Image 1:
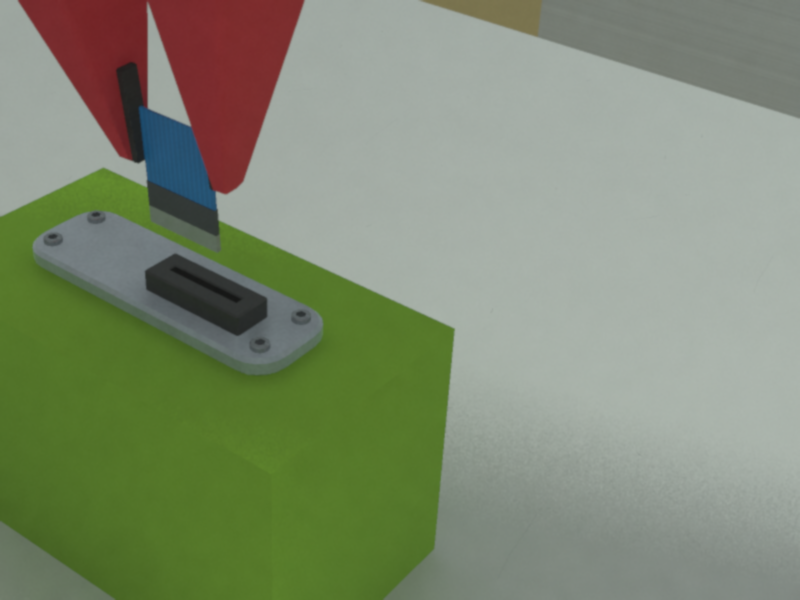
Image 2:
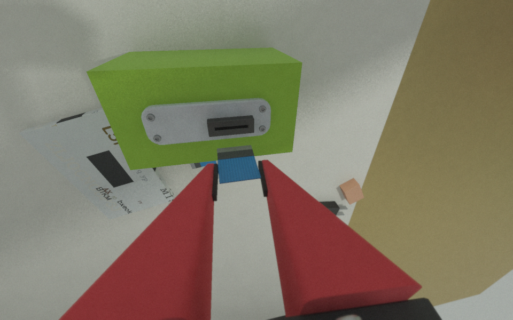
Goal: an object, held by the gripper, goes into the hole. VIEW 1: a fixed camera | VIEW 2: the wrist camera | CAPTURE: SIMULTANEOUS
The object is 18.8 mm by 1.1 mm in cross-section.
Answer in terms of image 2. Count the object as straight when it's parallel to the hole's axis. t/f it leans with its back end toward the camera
false
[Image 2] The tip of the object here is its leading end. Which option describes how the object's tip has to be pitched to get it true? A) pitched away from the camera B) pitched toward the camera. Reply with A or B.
A
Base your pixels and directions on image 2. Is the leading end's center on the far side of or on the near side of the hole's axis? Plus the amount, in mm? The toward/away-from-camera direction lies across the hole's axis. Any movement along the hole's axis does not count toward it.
5 mm to the far side
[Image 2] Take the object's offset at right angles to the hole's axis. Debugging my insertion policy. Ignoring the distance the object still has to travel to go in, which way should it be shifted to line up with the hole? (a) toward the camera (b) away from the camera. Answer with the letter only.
a
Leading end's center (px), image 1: x=185, y=235
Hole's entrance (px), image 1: x=205, y=283
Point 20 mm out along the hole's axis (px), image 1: x=201, y=202
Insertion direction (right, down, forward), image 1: [-0.05, 0.82, 0.56]
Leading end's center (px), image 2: x=234, y=147
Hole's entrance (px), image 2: x=231, y=128
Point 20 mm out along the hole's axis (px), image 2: x=235, y=145
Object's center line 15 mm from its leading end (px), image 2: x=237, y=164
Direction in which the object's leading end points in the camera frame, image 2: [-0.19, -0.60, 0.78]
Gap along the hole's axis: 14 mm
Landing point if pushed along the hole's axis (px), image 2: x=231, y=135
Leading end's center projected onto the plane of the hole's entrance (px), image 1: x=188, y=292
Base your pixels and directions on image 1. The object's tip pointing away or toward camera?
away
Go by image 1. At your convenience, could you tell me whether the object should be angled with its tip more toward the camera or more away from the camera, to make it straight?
Toward
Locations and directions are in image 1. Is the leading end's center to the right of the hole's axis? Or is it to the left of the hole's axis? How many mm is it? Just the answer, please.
4 mm left
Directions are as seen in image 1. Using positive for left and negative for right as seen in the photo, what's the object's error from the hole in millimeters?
+4 mm
